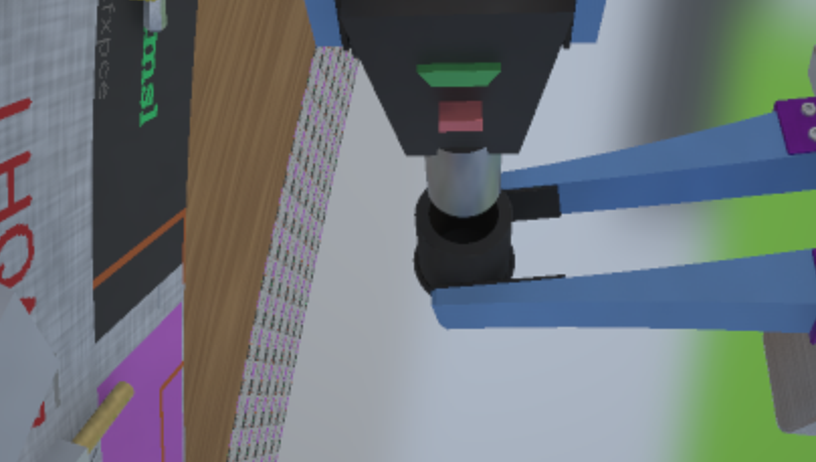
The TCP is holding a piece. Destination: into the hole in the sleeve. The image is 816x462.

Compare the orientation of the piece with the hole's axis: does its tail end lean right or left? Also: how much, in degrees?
1° left
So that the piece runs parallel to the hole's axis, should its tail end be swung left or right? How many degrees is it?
1° right
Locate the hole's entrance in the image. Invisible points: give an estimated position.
(463, 213)
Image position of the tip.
(464, 186)
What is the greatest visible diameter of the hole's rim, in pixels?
70
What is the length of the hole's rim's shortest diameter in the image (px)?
60
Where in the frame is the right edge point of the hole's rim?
(498, 212)
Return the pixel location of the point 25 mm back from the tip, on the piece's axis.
(461, 118)
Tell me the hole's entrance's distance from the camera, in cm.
21.0 cm
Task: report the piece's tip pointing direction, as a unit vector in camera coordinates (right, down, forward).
[0.02, 0.60, 0.80]
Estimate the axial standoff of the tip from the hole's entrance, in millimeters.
15
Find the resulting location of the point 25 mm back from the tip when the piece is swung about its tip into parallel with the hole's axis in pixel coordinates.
(463, 118)
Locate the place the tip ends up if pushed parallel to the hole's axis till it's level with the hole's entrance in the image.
(464, 221)
